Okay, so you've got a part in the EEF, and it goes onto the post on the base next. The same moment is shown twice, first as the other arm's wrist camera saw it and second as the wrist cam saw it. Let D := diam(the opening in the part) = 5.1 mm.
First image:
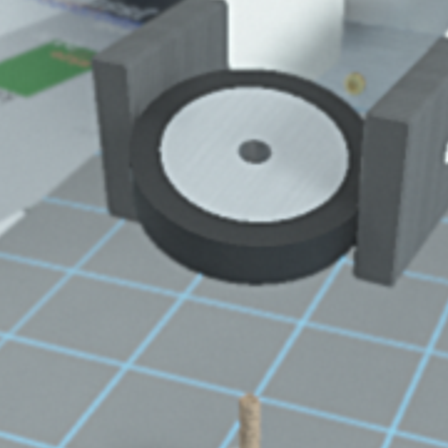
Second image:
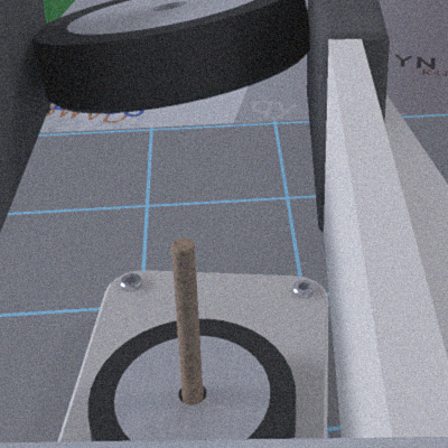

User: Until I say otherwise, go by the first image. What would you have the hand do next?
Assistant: Tilt the part's upper end 3° to the left and 17° further from the camera, pivoting on its leading end. Move the part 1 mm to the left and 6 mm nearer to the camera. Then push it straight on.
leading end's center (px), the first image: x=252, y=197
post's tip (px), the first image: x=249, y=399
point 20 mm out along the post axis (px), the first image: x=248, y=302
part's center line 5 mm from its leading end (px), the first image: x=253, y=172
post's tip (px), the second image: x=183, y=244
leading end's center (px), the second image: x=181, y=69
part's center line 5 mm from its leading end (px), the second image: x=174, y=35
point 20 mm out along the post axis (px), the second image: x=176, y=140
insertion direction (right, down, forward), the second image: [0.00, 0.88, 0.47]
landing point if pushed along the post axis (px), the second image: x=193, y=267
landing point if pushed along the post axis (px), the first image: x=252, y=378
